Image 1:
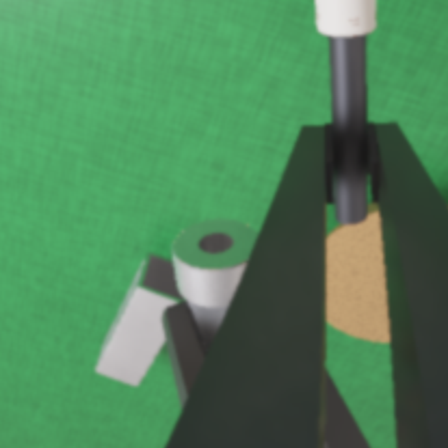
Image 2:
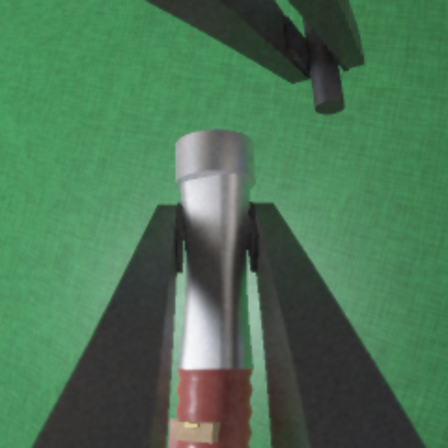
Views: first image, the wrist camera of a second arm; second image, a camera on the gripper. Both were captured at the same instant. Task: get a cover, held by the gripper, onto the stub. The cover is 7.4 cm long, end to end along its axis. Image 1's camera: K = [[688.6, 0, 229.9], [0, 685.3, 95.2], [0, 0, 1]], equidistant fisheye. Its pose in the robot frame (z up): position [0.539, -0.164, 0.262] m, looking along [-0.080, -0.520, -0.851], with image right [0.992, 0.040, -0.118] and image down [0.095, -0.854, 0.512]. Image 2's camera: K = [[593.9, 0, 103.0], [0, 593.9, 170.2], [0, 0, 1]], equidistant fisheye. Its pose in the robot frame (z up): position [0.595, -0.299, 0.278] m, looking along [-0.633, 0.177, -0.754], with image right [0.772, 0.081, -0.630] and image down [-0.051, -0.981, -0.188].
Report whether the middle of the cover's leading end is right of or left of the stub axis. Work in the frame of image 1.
Left

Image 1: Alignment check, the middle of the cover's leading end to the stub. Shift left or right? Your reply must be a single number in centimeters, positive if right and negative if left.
+2.88

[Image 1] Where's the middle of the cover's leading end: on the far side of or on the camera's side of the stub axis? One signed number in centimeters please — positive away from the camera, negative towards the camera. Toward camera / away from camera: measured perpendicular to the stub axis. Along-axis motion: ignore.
-0.11

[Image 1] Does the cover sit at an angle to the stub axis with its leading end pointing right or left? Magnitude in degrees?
Right, 0.7 deg
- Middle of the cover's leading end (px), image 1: x=215, y=243
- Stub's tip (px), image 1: x=351, y=215
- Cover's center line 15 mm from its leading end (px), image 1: x=222, y=295
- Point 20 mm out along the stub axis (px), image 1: x=350, y=287
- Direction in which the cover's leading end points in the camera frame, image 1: [-0.08, -0.91, -0.41]
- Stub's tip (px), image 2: x=329, y=107
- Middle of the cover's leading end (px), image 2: x=214, y=144
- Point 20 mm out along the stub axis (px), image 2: x=339, y=191
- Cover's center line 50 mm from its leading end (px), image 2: x=215, y=357
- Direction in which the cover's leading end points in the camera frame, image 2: [0.04, -0.94, 0.34]
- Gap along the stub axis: 0.39 cm
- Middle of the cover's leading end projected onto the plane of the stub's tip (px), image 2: x=213, y=130
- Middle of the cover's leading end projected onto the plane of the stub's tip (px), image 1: x=213, y=228
